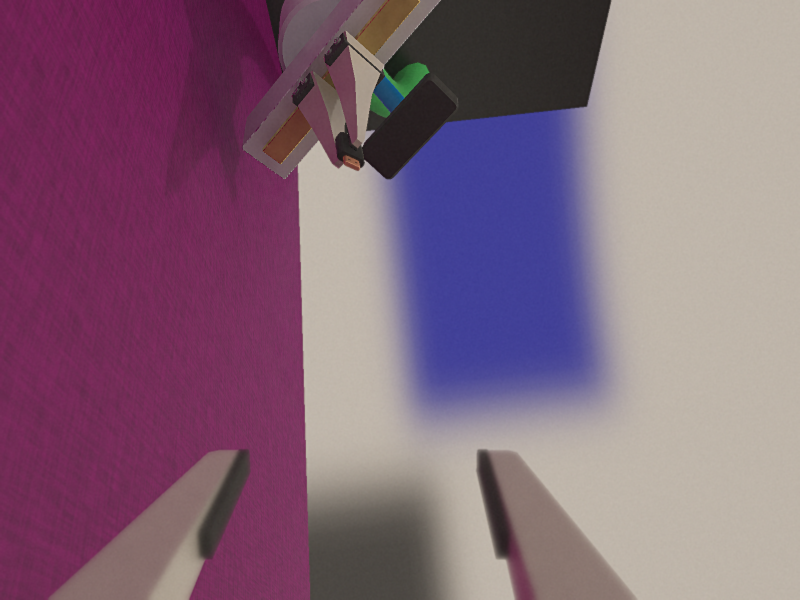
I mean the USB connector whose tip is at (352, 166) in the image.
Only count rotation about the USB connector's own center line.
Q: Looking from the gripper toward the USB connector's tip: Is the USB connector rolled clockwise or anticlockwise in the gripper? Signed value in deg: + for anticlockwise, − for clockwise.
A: -14.1
